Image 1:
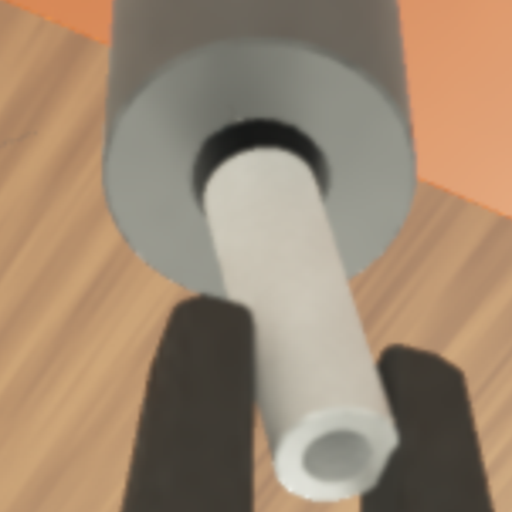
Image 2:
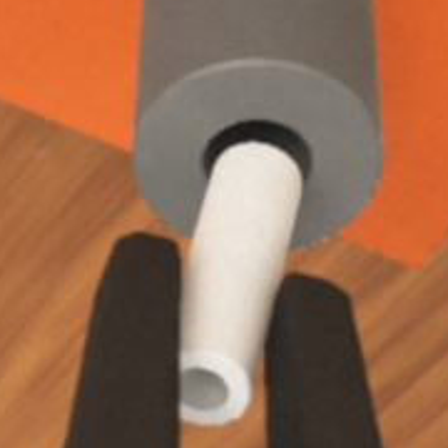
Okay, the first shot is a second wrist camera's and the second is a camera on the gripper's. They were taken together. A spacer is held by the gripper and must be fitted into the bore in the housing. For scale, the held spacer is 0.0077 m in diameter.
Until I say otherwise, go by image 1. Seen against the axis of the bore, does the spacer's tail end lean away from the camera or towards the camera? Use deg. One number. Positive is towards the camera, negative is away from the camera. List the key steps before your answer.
If it were straight, the spacer would be seen about 33° from end-on
It's seen about 37° from end-on
Its tail end leans 37 - 33 = 4° away from the camera, so its tip points towards the camera
Answer: -4

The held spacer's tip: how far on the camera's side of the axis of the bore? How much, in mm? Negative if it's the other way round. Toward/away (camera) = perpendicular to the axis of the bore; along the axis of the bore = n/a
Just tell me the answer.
0.0

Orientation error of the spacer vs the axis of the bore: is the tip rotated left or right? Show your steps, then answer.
Tip at (260, 195)
20 mm back along its center line: (314, 381)
If it were straight, that would be at (264, 368)
The difference has a component of 50.4 px right
At about 15.99 px/mm, that's 50.4 / 15.99 = 3.2 mm
Its tail end leans asin(3.2 / 20) = 9° that way, so its tip points left
Answer: left

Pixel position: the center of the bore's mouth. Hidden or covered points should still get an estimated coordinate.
(259, 178)

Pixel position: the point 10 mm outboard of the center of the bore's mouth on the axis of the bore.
(261, 259)

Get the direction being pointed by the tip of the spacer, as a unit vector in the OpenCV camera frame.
[-0.18, -0.66, 0.73]

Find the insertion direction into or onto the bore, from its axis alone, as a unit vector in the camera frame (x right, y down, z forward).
[-0.03, -0.62, 0.79]

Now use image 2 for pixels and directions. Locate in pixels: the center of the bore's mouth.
(257, 163)

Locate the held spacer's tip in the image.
(257, 180)

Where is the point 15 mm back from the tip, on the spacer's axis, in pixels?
(228, 289)

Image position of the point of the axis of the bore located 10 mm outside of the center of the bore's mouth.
(257, 240)

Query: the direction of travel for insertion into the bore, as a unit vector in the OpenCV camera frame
[0.01, -0.70, 0.71]

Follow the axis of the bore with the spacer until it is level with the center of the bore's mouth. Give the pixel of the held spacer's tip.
(257, 163)

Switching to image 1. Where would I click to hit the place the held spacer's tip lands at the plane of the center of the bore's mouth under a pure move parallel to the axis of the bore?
(259, 178)

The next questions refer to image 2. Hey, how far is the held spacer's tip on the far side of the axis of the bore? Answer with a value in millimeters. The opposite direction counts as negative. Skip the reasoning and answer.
0.0

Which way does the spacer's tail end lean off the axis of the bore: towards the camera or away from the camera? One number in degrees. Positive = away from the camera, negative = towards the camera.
-4

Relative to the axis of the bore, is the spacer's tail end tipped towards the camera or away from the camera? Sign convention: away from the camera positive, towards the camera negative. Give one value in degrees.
-4
